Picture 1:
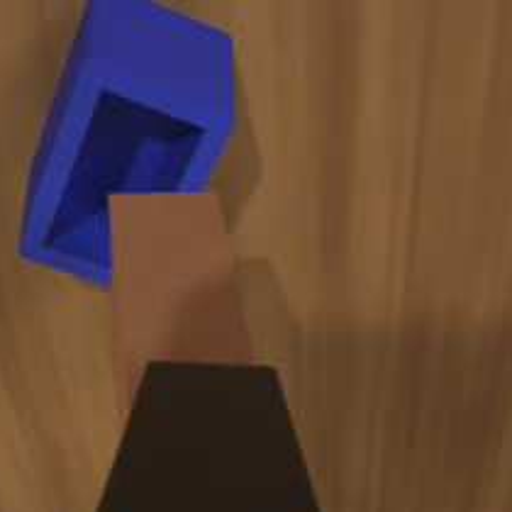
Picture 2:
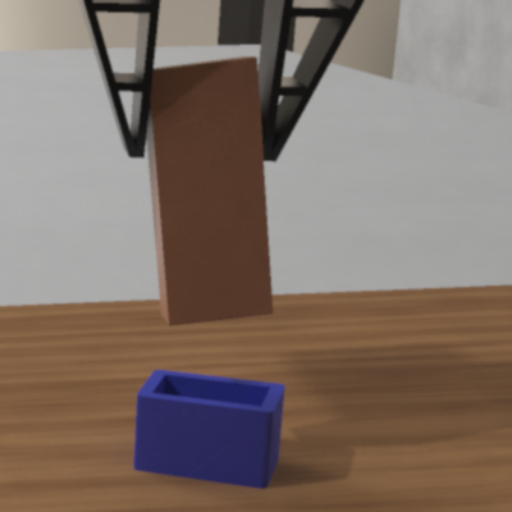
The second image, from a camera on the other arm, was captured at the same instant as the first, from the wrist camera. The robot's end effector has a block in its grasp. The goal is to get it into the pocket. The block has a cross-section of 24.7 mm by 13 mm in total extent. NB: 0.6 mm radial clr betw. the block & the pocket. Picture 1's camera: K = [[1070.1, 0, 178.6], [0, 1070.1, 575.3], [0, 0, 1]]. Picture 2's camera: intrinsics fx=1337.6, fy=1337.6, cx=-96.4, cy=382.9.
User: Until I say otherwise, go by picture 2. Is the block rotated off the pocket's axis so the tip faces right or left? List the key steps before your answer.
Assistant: Tip at x=216, y=314
50 mm back along its center line: x=200, y=106
If it were straight, that would be at x=230, y=106
The difference has a component of 29.7 px left
At about 4.41 px/mm, that's 29.7 / 4.41 = 6.7 mm
Its tail end leans asin(6.7 / 50) = 8° that way, so its tip points right
Answer: Right

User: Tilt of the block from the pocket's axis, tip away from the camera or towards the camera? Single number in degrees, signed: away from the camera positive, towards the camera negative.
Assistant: -4

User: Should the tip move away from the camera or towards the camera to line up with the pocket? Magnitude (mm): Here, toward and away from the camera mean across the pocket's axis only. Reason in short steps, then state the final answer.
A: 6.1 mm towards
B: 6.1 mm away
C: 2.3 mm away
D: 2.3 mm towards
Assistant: Picture 2: tip at x=216, y=314, pocket at x=211, y=389
Picture 1: tip at x=161, y=281, pocket at x=120, y=190
Let g be the gap along the axis, d the offset away from picture 2's camera, and s the offset to the right in picture 2
s ≈ -0.1 mm
In picture 2 it looks 18.3 mm out along the axis: 0.94 g + 0.34 d = 18.3
In picture 1 it looks 6.1 mm across the axis (right is positive): 0.99 d - 0.12 s = 6.1
Solving: g = 17.2 mm, d = 6.1 mm
Answer: A

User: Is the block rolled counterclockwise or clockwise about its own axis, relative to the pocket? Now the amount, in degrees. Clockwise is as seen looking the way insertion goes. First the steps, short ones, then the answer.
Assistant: Across its tip, its midline runs from x=165, y=320 to x=267, y=308
Matched to the pocket, that would run from x=165, y=316 to x=267, y=312
So it's rolled about 21° counterclockwise
Answer: Counterclockwise, 21 deg

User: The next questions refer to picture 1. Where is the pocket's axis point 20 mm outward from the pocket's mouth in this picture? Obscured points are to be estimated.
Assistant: x=113, y=287

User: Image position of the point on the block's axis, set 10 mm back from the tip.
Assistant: x=168, y=327

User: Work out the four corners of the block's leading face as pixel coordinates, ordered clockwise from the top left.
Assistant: x=108, y=192, x=216, y=190, x=207, y=358, x=113, y=361

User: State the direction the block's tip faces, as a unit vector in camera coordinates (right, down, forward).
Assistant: [-0.09, -0.74, 0.66]

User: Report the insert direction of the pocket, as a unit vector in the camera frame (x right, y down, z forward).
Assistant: [0.01, -0.82, 0.58]

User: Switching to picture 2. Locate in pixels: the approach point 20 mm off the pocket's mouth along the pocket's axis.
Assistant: x=216, y=311

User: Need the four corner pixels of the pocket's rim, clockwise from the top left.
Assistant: x=164, y=374, x=270, y=387, x=261, y=406, x=151, y=392

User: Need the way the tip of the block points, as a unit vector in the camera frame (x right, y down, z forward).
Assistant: [0.13, 0.96, 0.24]

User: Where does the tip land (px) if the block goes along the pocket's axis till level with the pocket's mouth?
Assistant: x=211, y=381

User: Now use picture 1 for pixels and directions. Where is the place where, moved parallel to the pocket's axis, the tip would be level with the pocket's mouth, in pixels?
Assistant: x=164, y=199

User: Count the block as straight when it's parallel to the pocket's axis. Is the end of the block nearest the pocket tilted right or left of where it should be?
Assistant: left

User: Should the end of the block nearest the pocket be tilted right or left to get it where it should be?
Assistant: right
